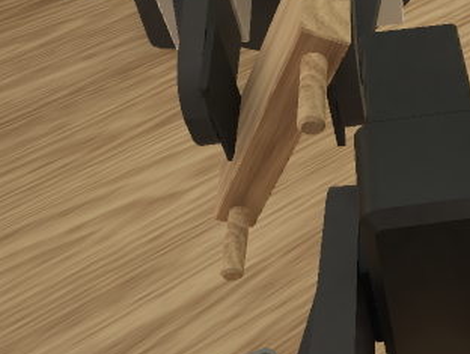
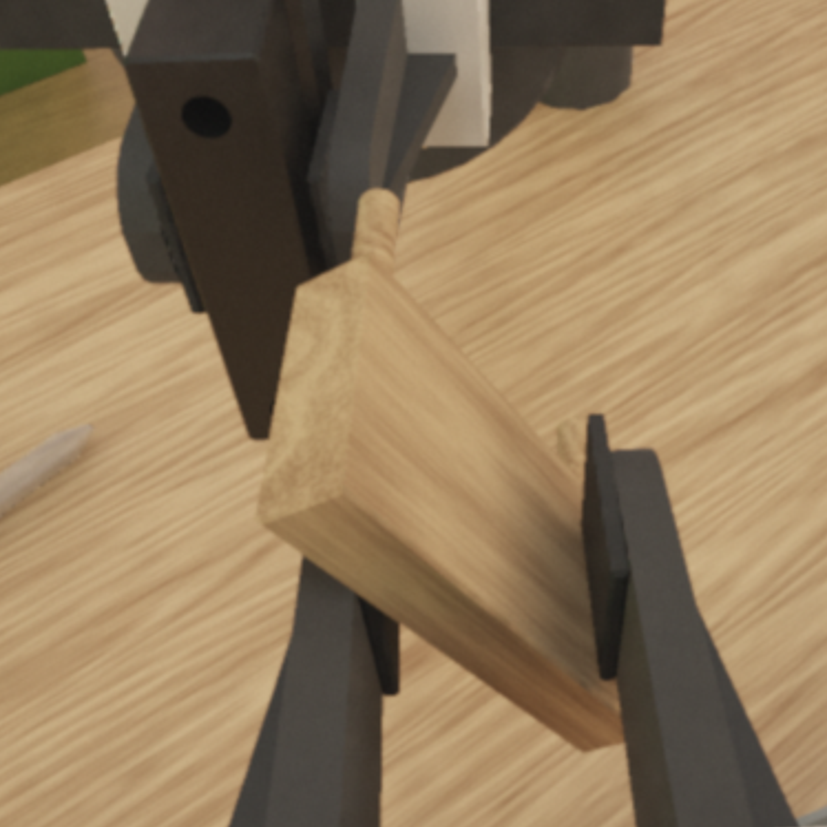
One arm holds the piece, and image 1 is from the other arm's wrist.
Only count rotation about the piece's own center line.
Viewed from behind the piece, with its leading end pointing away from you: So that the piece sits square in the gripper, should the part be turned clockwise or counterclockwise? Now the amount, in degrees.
clockwise, 29°
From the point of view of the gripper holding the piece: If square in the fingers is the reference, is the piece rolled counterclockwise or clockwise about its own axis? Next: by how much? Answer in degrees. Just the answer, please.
counterclockwise, 29°
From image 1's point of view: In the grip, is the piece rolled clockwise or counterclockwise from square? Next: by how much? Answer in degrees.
clockwise, 29°
